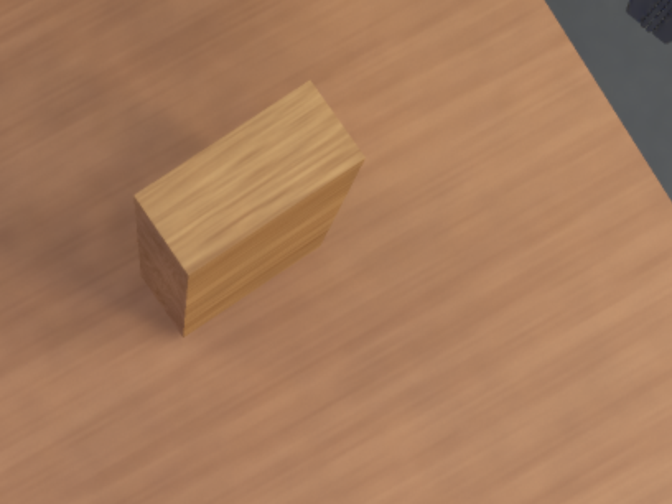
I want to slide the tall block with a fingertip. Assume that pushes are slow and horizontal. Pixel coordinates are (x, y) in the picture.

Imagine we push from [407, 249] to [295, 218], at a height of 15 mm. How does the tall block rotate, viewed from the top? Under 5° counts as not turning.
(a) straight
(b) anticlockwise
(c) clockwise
b
